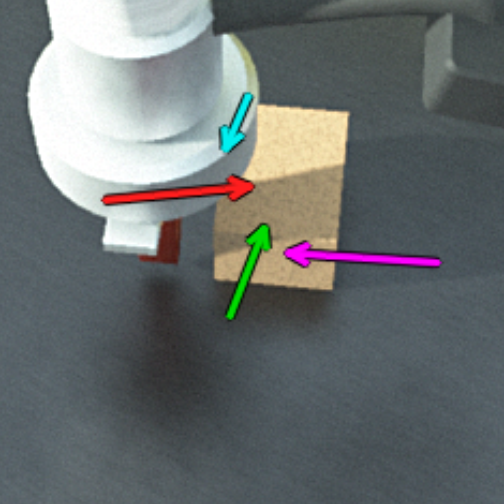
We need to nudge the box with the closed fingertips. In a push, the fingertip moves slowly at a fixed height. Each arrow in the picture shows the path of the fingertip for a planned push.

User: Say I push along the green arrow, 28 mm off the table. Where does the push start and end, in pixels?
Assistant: From (230, 316) to (264, 228)

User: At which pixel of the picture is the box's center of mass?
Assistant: (281, 195)

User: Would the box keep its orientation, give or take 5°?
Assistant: Yes
